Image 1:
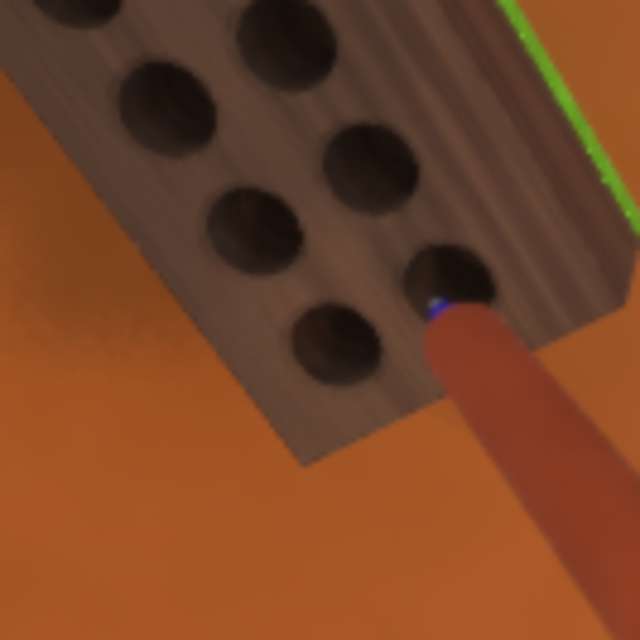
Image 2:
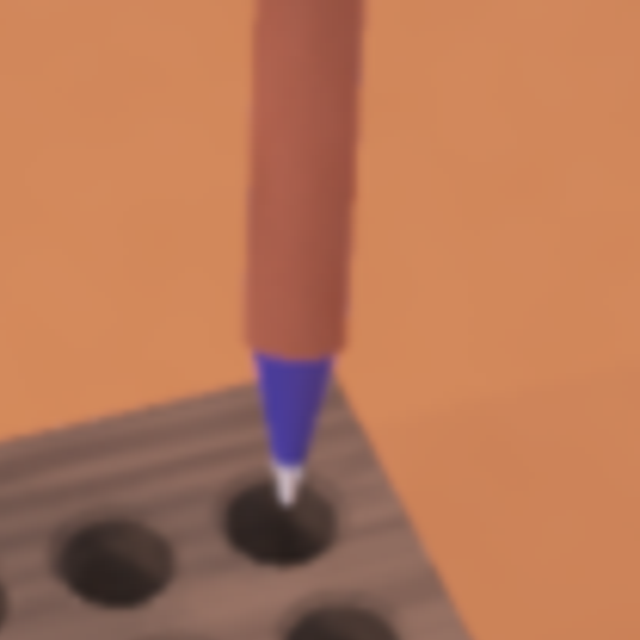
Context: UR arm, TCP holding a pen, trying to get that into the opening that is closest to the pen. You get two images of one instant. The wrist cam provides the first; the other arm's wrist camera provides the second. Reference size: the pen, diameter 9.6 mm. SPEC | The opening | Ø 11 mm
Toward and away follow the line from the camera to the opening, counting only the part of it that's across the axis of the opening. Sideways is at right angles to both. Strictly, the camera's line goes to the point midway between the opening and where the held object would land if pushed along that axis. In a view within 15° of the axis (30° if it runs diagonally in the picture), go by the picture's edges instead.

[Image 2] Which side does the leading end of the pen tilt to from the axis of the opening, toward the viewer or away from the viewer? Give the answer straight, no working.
Toward
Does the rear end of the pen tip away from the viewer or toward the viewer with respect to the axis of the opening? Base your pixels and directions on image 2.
Away
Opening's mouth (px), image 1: (447, 290)
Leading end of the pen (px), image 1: (435, 303)
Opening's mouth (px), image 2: (281, 515)
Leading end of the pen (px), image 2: (287, 501)
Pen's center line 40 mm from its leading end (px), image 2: (307, 76)
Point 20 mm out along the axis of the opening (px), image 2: (290, 363)
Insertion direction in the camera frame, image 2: [-0.09, 0.57, 0.81]
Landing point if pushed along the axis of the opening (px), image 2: (286, 523)
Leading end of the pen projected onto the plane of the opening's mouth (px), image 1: (440, 294)
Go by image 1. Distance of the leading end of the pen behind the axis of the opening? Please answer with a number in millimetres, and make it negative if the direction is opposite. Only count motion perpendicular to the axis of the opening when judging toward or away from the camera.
0.9
